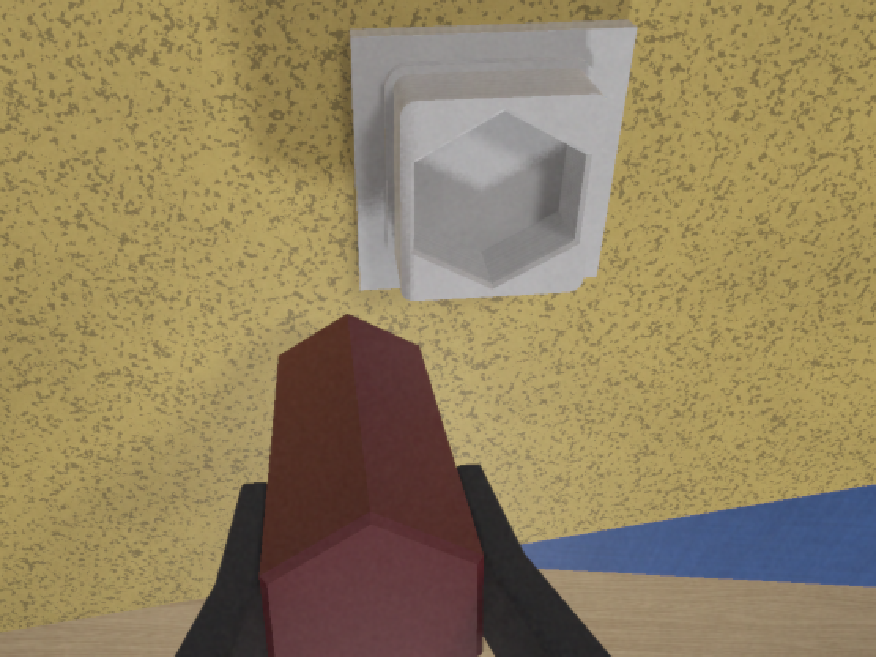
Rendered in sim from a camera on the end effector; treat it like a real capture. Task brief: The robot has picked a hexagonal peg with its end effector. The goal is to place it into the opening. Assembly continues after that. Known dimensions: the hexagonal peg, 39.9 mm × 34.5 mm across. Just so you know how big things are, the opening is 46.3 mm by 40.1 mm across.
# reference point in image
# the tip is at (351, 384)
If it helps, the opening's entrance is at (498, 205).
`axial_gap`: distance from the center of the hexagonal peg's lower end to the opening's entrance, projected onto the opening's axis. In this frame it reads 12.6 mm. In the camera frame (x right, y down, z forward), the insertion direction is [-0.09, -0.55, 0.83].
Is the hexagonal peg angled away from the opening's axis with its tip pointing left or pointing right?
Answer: Left

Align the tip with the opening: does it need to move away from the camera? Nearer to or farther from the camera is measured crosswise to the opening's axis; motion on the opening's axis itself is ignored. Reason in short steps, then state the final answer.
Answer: Tip at (351, 384), opening at (498, 205)
Gap along the axis ≈ 12.6 mm
Pushed straight in, it lands at (349, 352)
Its miss has a component of 114.2 px away from the camera
Scale that way ≈ 3.27 px/mm
Offset = 114.2 / 3.27 = 34.9 mm
So: No

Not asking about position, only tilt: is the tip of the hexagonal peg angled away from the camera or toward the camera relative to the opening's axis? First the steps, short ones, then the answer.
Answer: If it were straight, the hexagonal peg would be seen about 42° from end-on
It's seen about 28° from end-on
Its rear end leans 42 - 28 = 14° toward the camera, so its tip points away from the camera
So: Away

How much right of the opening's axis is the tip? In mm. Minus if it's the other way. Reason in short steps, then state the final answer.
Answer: Tip at (351, 384), opening at (498, 205)
Gap along the axis ≈ 12.6 mm
Pushed straight in, it lands at (349, 352)
Its miss has a component of 175.6 px left
Scale that way ≈ 3.99 px/mm
Offset = 175.6 / 3.99 = 44.0 mm
So: -44.0

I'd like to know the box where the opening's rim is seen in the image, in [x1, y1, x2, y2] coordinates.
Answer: [414, 118, 586, 281]

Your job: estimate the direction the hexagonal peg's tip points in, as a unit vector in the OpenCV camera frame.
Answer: [-0.10, -0.34, 0.93]

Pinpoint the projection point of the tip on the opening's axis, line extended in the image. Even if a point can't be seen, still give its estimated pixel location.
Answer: (509, 231)

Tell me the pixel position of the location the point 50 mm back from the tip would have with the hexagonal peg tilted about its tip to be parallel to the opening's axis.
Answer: (361, 553)
